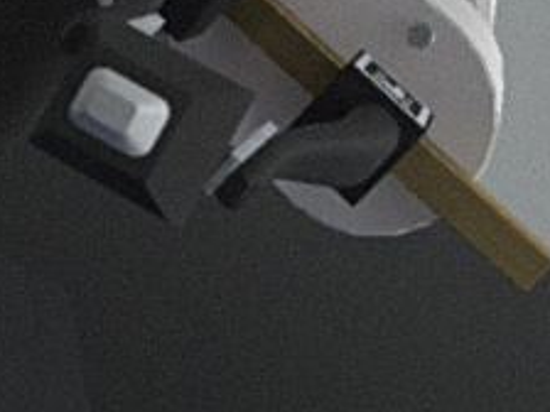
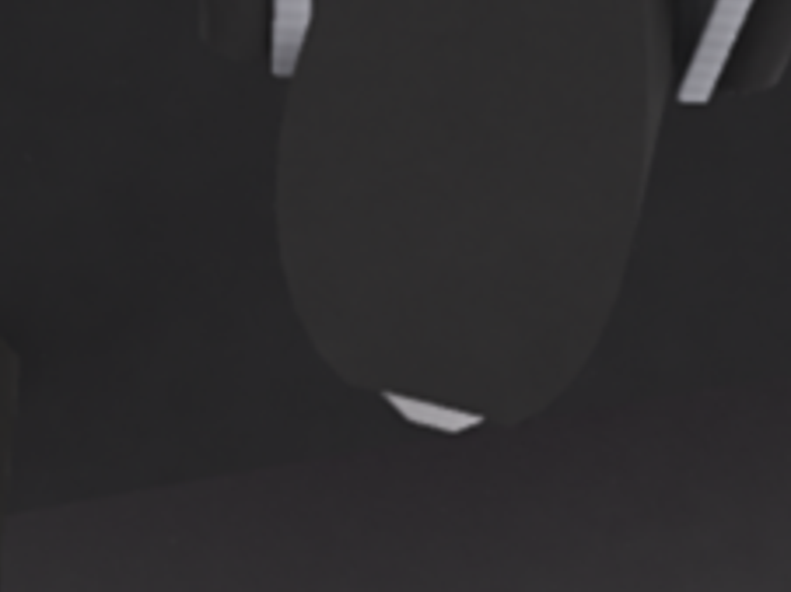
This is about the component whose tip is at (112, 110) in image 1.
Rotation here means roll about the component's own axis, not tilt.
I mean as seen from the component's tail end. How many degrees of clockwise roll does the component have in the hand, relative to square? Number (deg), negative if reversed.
+14.7

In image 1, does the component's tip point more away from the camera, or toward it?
toward

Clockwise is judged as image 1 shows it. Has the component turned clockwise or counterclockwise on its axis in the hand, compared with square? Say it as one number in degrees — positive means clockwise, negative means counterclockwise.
-14.7

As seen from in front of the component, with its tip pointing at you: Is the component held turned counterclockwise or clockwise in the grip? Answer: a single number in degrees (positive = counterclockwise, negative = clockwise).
+14.7
